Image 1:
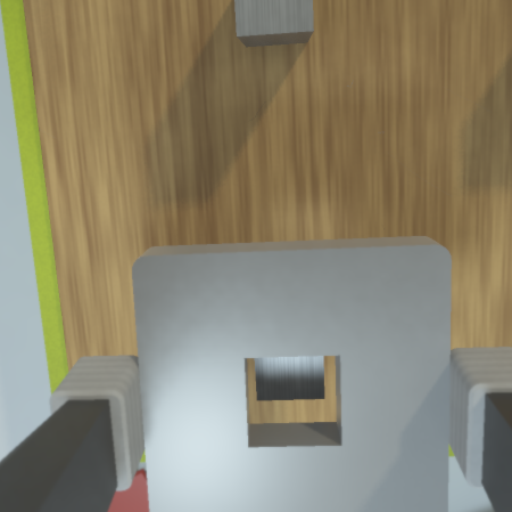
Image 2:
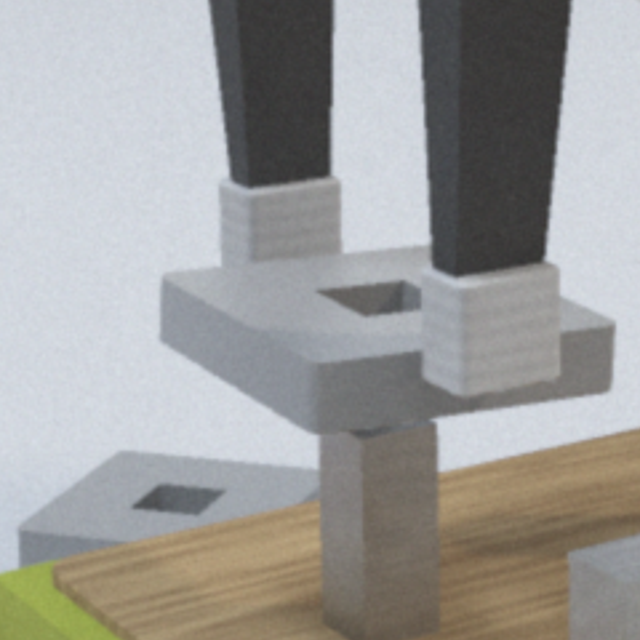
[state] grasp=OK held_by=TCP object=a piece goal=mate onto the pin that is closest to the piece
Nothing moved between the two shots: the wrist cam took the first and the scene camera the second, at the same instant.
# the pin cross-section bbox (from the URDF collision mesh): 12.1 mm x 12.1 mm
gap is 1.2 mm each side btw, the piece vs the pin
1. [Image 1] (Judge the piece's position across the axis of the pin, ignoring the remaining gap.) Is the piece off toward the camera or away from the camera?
toward the camera
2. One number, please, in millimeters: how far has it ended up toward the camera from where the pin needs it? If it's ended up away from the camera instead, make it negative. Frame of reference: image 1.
+0.7 mm
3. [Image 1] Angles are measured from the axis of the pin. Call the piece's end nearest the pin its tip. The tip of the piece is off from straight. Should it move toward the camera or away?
toward
